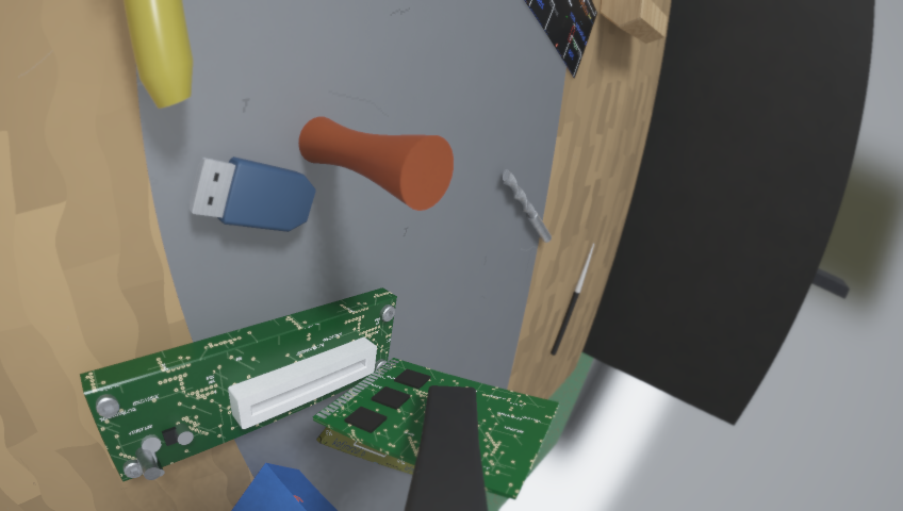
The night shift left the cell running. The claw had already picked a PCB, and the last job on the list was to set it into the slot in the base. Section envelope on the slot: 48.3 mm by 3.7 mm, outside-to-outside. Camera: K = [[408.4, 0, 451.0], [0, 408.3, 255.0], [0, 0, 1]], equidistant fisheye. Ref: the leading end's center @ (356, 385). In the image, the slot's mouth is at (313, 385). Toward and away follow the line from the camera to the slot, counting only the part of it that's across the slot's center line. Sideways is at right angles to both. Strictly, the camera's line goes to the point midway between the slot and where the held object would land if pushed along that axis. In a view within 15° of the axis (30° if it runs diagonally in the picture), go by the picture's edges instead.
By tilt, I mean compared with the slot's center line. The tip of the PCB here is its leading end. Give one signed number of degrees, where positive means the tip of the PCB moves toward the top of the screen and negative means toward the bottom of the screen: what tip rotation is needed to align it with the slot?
16.1
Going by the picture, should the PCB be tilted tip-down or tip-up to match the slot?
tip-up
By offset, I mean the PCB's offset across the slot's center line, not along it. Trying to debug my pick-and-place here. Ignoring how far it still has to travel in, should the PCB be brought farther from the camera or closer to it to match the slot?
Closer
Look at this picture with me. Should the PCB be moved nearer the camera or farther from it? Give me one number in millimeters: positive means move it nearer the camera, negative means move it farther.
+8.4 mm
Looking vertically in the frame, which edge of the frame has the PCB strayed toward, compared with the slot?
The top edge
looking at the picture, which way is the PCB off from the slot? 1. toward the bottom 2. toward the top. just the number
2
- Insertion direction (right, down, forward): [-0.76, -0.36, 0.54]
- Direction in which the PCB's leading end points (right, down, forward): [-0.90, -0.14, 0.41]
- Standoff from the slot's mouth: 7.6 mm
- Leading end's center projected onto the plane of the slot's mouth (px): (343, 374)
